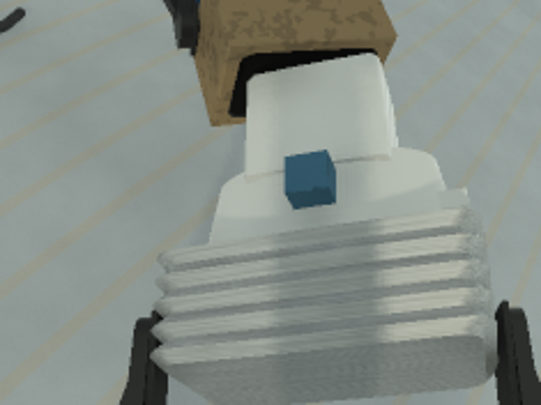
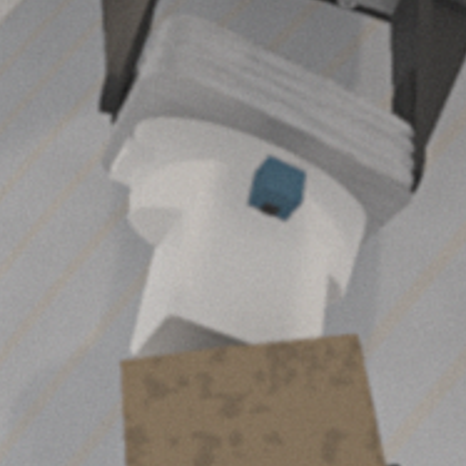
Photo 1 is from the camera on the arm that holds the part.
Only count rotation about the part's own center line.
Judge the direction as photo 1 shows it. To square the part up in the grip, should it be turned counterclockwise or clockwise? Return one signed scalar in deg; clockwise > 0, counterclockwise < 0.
+13
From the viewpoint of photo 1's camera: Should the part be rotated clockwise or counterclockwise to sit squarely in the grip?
Clockwise
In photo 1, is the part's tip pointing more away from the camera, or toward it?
Away
